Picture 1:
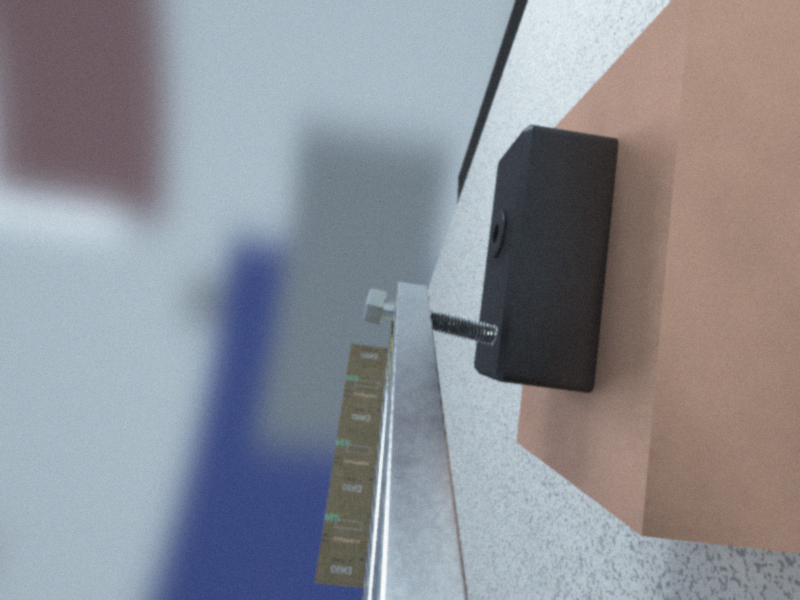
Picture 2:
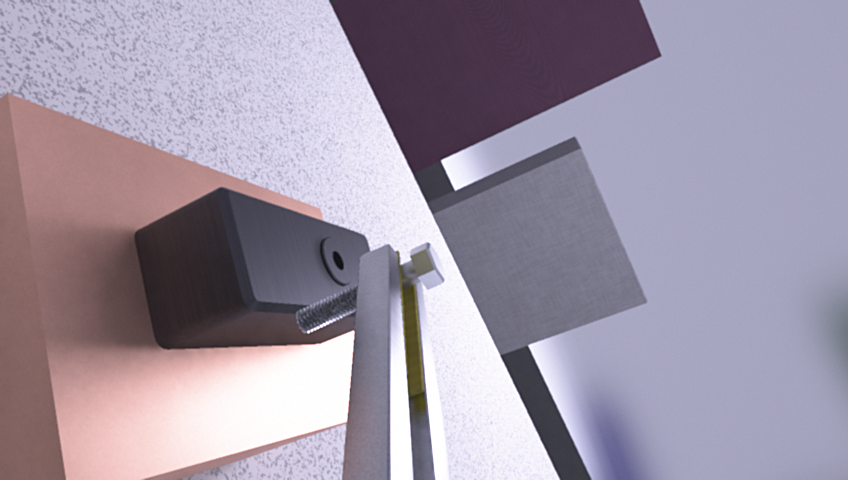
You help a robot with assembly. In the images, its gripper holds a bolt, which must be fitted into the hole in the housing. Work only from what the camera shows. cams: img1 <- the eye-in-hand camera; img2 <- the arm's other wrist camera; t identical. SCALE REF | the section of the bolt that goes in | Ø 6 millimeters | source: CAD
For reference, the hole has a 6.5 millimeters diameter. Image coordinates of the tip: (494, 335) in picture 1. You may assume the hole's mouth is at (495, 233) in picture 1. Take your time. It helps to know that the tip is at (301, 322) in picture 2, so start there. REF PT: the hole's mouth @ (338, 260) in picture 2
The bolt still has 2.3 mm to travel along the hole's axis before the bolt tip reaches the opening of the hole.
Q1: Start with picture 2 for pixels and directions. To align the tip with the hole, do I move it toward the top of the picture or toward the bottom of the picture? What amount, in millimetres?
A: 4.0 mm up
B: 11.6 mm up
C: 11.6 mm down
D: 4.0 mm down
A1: B
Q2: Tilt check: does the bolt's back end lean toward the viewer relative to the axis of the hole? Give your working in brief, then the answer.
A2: Tip at (301, 322)
30 mm back along its center line: (410, 273)
If it were straight, that would be at (408, 278)
The difference has a component of 4.8 px away from the viewer
At about 1.41 px/mm, that's 4.8 / 1.41 = 3.4 mm
Its back end leans asin(3.4 / 30) = 7° that way, so its tip points toward the viewer
=> no
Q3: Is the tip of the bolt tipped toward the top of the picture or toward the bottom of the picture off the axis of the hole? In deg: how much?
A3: down, 1°
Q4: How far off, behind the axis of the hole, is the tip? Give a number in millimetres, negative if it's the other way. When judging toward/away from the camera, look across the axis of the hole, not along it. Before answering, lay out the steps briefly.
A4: Picture 2: tip at (301, 322), hole at (338, 260)
Picture 1: tip at (494, 335), hole at (495, 233)
Let g be the gap along the axis, d the offset away from picture 2's camera, and s the offset downward in picture 2
s ≈ 11.6 mm
In picture 2 it looks -14.3 mm out along the axis: 0.91 g + 0.42 d - 0.01 s = -14.3
In picture 1 it looks 28.0 mm across the axis (down is positive): -0.87 d - 0.49 s = 28.0
Solving: g = 2.3 mm, d = -38.7 mm
=> -38.7
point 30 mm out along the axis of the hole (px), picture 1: (406, 220)
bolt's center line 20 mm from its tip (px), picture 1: (425, 319)
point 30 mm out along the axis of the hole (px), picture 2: (423, 222)
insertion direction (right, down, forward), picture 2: [-0.88, 0.38, 0.28]
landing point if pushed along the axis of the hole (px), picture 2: (294, 325)
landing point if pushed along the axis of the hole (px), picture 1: (502, 336)
